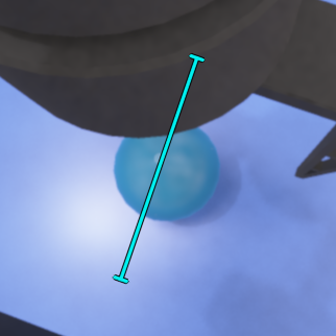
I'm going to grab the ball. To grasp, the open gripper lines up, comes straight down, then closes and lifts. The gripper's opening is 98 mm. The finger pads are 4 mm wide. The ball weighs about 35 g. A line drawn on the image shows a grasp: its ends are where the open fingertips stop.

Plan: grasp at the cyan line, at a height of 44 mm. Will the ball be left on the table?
Yes
